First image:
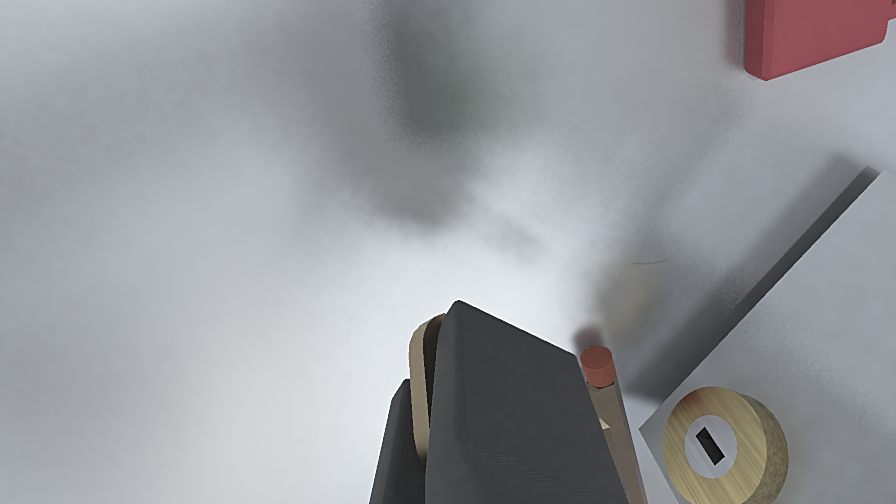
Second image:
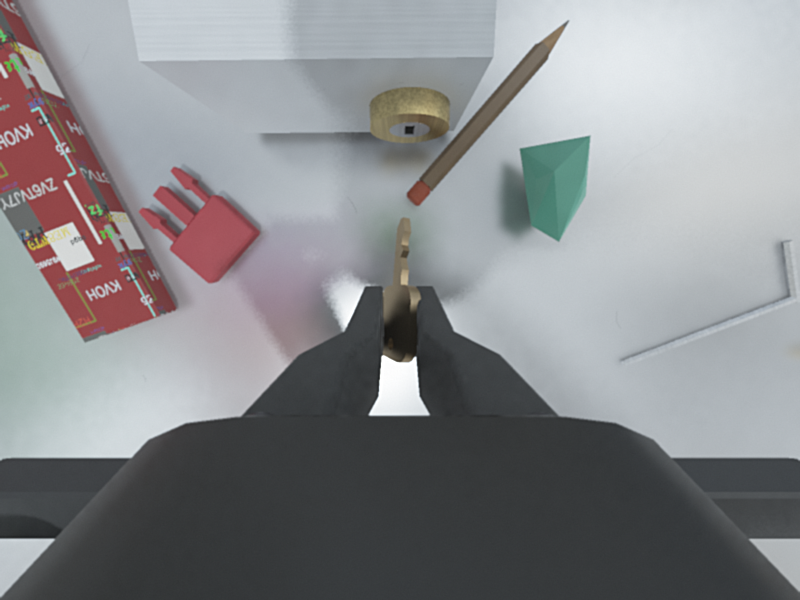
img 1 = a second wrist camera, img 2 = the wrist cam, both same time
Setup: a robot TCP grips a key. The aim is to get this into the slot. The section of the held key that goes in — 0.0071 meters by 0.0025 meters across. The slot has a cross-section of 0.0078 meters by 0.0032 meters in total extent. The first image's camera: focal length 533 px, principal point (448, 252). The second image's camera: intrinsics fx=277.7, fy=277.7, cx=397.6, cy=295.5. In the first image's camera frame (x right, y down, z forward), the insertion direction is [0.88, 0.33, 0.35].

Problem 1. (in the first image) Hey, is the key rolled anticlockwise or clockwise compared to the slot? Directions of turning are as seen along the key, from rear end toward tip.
clockwise

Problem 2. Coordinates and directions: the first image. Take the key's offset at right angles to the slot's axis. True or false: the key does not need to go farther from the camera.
False

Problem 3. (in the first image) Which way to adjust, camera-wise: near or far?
Far.

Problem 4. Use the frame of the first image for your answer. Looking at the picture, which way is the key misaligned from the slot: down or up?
Up

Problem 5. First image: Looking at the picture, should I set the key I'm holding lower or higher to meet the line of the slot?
lower

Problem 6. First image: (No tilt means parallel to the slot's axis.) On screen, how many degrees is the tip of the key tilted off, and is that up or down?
5°, up

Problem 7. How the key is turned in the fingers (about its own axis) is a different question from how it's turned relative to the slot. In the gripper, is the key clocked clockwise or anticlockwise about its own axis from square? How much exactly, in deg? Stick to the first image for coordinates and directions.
25° clockwise

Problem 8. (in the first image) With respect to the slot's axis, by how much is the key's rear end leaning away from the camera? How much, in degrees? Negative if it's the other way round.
-15

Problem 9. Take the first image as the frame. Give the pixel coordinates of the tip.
(616, 414)

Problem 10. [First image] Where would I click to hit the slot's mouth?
(709, 445)

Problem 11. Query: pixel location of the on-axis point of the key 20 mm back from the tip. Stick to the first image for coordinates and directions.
(549, 406)

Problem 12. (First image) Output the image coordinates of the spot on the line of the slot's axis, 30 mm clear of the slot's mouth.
(601, 415)

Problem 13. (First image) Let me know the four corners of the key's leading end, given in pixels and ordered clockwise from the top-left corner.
(609, 410), (620, 407), (623, 418), (612, 421)

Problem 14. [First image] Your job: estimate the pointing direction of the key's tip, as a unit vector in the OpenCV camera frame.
[0.77, 0.25, 0.59]

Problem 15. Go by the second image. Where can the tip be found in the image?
(405, 218)

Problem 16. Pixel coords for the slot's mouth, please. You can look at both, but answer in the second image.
(409, 130)

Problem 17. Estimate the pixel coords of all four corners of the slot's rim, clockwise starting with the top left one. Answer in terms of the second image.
(404, 125), (415, 125), (413, 134), (404, 134)

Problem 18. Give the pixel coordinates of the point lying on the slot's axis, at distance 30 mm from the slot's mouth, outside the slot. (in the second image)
(409, 225)

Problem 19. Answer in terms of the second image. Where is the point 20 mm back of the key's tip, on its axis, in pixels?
(400, 276)

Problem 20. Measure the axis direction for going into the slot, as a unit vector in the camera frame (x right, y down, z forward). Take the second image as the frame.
[-0.01, -0.98, -0.21]

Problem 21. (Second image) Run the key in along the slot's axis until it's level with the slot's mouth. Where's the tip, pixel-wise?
(404, 129)

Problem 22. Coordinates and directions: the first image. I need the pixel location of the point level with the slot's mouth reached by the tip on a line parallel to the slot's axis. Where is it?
(715, 443)

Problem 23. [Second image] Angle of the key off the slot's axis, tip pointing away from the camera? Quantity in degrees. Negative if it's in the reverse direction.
+15
